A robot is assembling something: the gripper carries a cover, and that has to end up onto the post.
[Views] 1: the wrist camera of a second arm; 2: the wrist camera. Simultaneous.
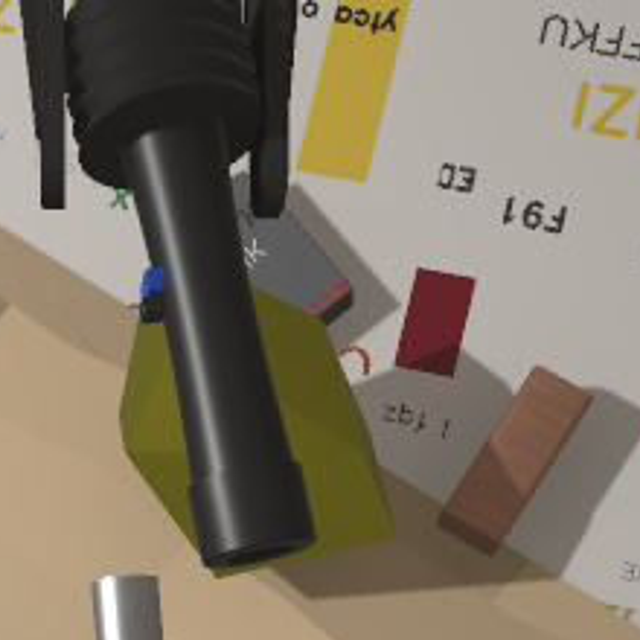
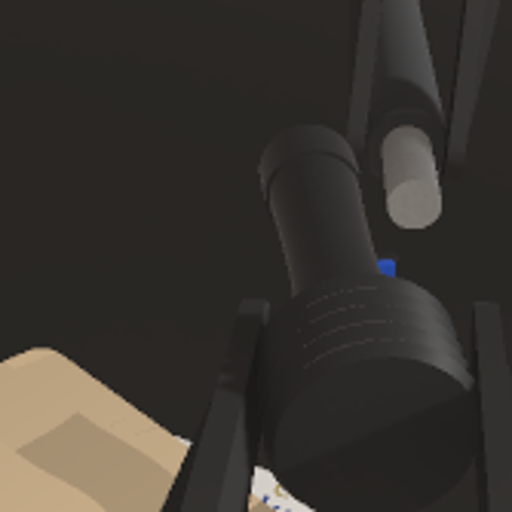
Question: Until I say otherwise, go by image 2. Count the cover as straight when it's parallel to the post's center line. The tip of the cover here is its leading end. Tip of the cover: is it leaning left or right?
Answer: Left.

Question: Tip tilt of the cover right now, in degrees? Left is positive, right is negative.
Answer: +7°

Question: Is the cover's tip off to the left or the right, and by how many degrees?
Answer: The left, 7°

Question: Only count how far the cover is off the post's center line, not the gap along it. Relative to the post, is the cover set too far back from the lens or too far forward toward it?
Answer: Too far forward toward the lens, 7 mm.

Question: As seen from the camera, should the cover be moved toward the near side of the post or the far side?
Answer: far

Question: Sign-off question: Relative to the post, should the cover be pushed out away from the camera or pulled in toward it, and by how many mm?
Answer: Out away from the camera, 7 mm

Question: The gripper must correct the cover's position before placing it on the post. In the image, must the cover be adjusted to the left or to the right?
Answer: To the right

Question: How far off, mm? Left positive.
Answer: 15 mm
